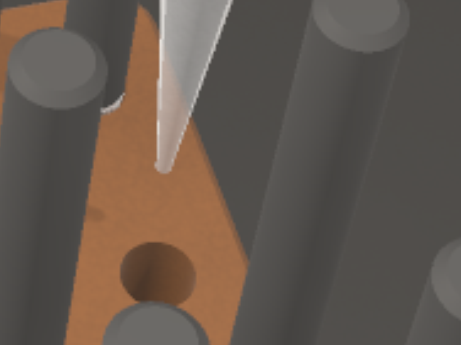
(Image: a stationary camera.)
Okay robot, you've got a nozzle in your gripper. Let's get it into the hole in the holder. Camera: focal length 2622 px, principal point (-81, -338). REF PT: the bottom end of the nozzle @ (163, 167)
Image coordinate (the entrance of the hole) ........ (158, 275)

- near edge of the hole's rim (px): (151, 307)
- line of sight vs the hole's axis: 33°
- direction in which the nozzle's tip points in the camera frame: [-0.04, 0.71, 0.71]
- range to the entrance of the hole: 29.2 cm
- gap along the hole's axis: 12 mm
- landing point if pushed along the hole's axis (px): (151, 228)
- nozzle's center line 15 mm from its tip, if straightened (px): (179, 83)
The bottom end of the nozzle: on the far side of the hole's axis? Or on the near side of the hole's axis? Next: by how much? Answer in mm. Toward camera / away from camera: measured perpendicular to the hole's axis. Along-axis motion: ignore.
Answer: far side, 6 mm
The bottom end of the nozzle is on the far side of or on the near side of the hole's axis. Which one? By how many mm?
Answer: far side, 6 mm
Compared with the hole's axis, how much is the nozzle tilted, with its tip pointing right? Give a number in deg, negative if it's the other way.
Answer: 0
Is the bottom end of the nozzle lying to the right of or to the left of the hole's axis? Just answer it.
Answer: left
